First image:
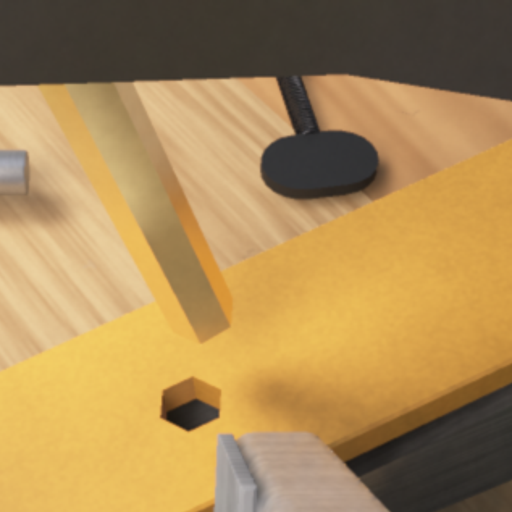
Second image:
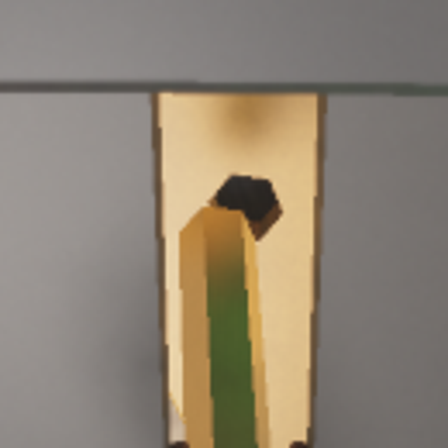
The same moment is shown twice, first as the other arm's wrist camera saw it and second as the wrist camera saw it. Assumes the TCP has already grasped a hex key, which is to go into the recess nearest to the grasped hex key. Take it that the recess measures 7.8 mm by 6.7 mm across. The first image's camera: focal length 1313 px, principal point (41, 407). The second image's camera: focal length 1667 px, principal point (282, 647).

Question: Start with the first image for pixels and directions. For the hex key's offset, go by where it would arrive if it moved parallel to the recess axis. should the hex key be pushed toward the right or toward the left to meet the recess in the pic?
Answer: toward the left
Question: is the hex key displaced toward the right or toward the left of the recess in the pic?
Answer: toward the right
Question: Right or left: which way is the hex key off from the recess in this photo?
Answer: It's off to the right.
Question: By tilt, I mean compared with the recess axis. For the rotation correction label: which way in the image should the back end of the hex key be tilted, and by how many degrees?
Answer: Right, 11°
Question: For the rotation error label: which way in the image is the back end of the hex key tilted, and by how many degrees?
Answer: Left, 11°
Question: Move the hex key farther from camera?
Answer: No
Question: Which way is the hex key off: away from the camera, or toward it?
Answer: away
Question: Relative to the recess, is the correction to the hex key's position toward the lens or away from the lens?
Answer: Toward the lens
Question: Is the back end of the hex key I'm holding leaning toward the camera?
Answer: Yes.
